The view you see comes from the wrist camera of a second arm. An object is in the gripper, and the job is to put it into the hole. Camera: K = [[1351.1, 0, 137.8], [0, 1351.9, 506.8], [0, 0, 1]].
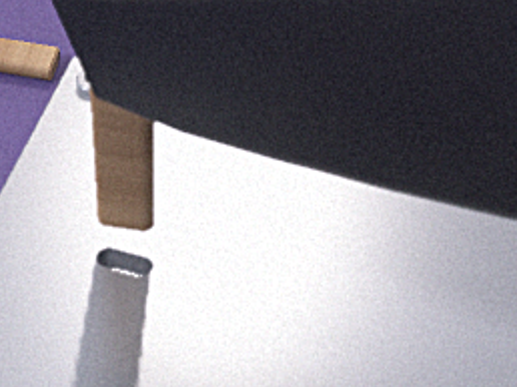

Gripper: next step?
Turn the object 8° clockwise, as seen from its rear end. Move the object 3.9 mm to the near side. Then slide it straight in.
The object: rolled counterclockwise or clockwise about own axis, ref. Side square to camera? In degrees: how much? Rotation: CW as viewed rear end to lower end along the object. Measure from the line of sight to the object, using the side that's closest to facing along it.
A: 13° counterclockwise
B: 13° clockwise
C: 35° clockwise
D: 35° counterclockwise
B
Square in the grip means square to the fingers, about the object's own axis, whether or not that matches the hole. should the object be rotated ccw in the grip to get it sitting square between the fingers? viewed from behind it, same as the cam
no
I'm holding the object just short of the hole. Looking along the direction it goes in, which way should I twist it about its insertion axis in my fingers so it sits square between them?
Clockwise
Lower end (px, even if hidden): (126,222)
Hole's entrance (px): (125,261)
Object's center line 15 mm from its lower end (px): (123,145)
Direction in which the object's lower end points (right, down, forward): [0.01, 0.51, 0.86]
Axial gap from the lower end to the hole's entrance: 3.8 mm
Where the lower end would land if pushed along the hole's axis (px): (126,240)
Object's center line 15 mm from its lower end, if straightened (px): (125,145)
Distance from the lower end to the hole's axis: 3.9 mm
